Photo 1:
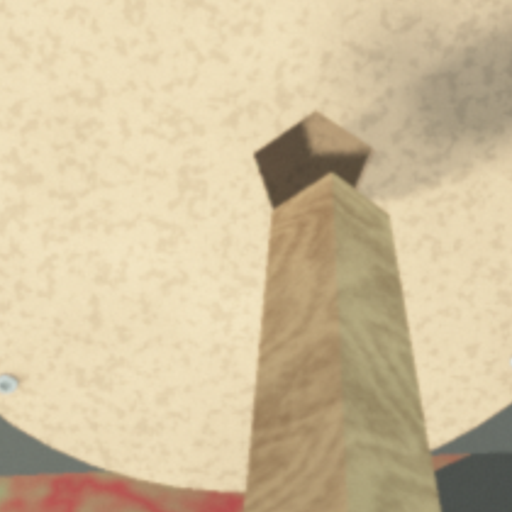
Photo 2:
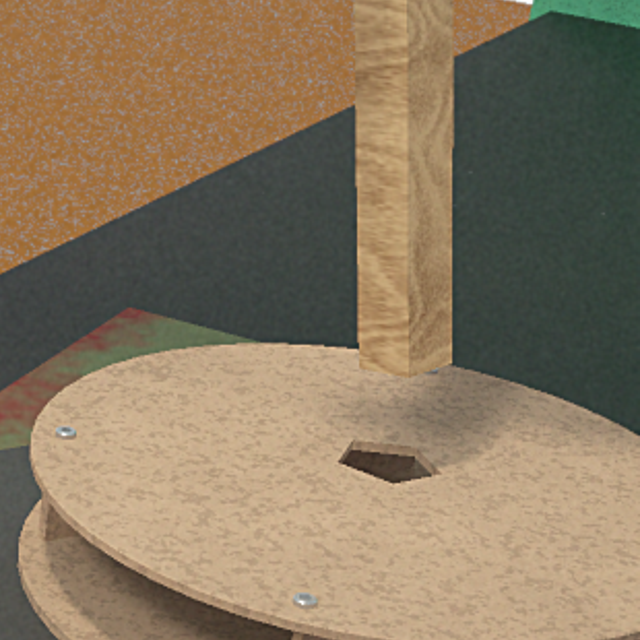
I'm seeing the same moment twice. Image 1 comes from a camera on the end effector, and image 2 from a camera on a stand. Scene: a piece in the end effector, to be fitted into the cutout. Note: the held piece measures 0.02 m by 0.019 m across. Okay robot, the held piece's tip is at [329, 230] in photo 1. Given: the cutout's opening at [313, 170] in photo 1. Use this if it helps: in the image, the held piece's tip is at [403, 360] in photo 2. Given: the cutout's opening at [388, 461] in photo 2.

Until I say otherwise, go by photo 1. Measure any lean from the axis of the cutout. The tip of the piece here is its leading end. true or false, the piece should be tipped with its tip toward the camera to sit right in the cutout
true

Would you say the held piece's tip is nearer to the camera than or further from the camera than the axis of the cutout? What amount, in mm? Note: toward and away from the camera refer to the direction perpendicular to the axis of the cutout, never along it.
nearer, 0.7 mm

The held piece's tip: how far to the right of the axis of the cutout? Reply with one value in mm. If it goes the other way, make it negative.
-0.3

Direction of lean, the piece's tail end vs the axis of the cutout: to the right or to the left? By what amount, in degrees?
left, 5°
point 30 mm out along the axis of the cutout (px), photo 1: [337, 249]
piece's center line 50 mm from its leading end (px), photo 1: [335, 380]
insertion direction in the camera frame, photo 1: [-0.08, -0.52, 0.85]
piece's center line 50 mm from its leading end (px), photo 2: [402, 143]
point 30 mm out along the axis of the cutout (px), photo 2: [411, 339]
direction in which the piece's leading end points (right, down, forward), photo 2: [0.11, 0.91, 0.40]
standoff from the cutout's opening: 24.7 mm
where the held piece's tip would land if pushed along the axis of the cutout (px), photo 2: [384, 460]
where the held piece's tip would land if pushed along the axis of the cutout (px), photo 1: [311, 167]
